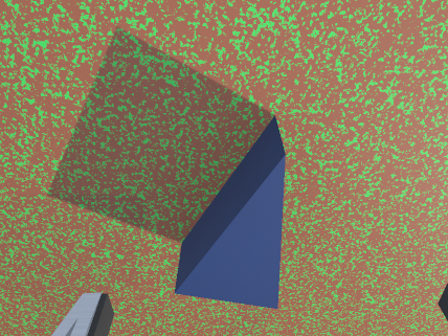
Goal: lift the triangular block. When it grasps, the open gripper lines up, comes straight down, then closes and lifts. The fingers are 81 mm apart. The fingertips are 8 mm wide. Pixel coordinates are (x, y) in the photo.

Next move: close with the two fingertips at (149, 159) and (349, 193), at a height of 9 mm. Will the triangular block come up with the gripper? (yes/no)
yes
